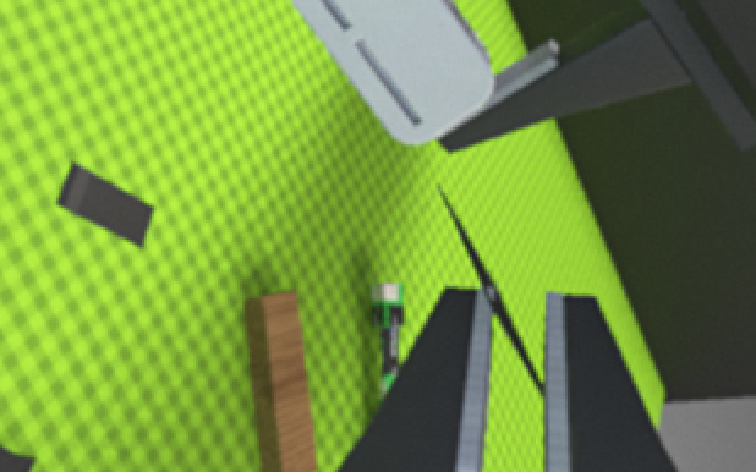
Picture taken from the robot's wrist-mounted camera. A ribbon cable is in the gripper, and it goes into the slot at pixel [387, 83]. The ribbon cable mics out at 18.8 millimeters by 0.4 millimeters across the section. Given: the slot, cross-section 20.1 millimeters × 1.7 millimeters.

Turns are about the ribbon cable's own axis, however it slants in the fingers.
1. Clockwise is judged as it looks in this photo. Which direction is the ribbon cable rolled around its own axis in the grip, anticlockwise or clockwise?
Anticlockwise

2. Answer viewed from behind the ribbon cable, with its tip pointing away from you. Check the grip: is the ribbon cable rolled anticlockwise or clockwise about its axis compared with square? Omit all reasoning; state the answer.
Anticlockwise
